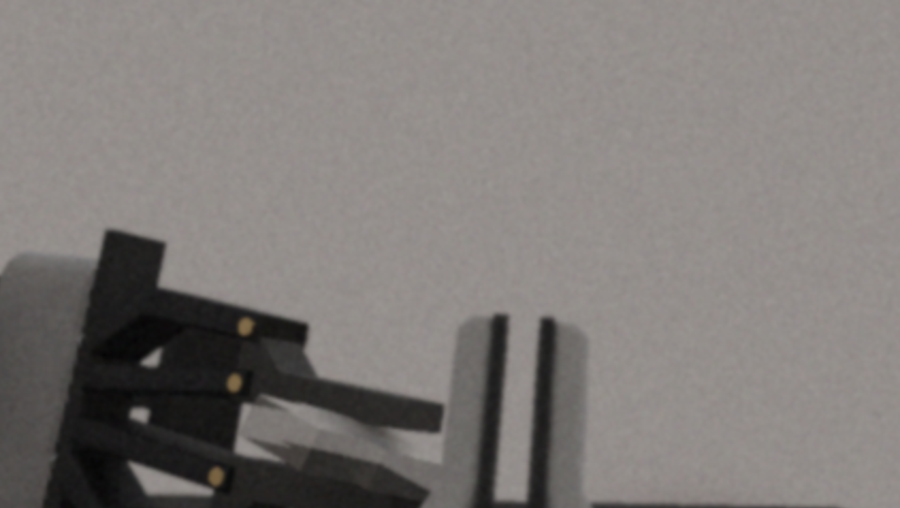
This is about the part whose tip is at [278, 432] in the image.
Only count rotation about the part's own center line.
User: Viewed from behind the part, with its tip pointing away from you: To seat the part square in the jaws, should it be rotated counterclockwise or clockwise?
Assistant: Clockwise
